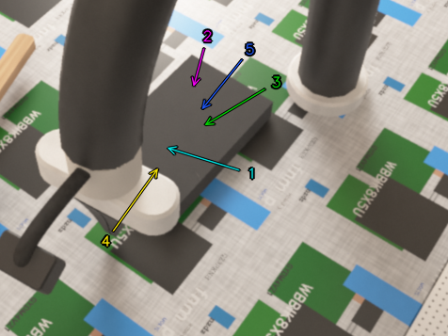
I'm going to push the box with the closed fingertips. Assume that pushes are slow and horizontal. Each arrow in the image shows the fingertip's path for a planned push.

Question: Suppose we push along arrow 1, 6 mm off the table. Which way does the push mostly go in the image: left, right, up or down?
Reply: left

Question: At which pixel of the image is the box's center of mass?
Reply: (181, 134)

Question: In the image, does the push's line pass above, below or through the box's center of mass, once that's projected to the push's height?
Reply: Below it

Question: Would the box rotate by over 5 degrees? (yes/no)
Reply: yes
